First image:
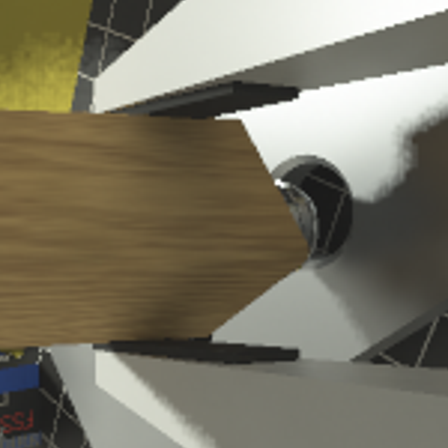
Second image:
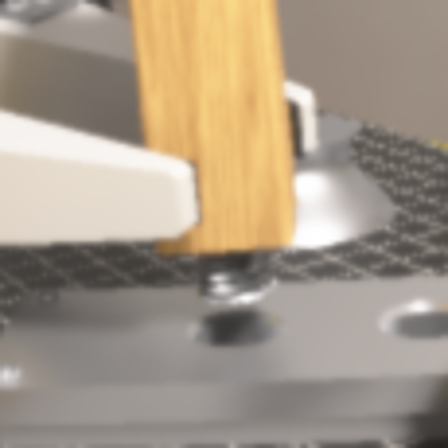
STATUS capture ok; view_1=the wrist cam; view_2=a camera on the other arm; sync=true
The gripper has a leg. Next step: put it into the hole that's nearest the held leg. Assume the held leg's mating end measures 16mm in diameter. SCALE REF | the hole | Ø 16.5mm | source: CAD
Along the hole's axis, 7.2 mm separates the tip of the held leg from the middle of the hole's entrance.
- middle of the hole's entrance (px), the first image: (304, 212)
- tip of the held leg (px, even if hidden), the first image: (280, 230)
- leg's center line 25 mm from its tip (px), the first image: (163, 231)
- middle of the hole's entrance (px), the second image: (236, 327)
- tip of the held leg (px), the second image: (236, 288)
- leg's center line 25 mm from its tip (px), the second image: (223, 167)
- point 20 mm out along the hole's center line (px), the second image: (229, 230)
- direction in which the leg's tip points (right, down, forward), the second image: [0.10, 0.94, 0.32]
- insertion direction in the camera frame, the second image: [0.07, 0.96, 0.25]
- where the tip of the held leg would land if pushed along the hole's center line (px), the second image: (238, 322)
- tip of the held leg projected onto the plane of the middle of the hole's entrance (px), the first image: (310, 226)
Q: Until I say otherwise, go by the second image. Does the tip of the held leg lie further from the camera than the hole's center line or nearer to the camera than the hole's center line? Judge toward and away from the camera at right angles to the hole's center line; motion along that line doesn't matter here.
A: further
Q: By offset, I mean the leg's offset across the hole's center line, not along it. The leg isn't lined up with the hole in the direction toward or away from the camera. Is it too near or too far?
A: Too far
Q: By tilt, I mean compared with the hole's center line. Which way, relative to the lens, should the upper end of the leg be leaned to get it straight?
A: Away from the lens
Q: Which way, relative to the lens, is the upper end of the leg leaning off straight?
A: Toward the lens
